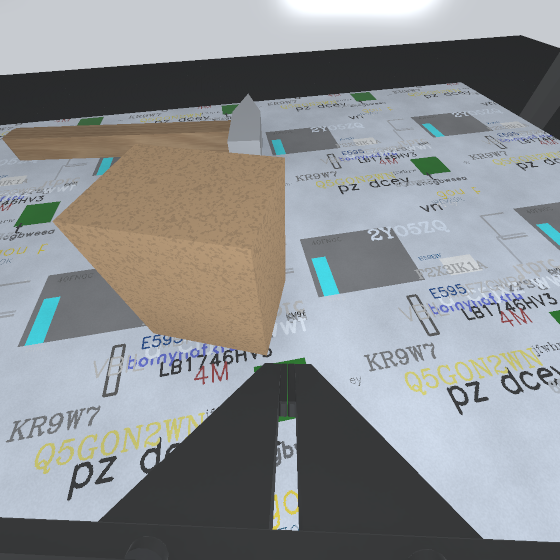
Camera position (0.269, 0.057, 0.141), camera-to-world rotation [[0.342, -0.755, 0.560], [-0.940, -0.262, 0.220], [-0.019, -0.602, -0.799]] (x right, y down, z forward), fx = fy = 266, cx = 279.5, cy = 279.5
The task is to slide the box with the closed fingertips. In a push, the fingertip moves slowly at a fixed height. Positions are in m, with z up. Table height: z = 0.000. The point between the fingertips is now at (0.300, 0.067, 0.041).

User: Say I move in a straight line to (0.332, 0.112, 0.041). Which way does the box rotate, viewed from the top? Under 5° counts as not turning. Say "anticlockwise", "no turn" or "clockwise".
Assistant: anticlockwise

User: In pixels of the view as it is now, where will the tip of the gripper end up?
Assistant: (220, 274)
